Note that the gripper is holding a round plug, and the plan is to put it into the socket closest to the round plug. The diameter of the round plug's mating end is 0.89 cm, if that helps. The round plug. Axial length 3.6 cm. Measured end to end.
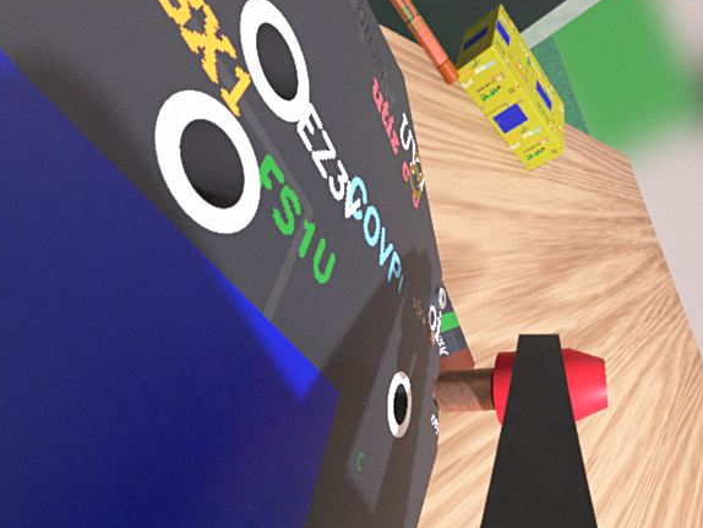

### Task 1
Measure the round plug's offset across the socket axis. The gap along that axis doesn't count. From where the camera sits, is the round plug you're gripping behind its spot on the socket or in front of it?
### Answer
In front
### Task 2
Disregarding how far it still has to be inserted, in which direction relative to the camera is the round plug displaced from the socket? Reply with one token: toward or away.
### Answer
toward
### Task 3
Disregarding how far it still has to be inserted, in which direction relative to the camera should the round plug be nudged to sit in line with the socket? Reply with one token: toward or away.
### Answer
away
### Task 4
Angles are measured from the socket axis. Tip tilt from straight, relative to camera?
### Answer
4° away from the camera.
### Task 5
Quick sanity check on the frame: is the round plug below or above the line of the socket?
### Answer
Above
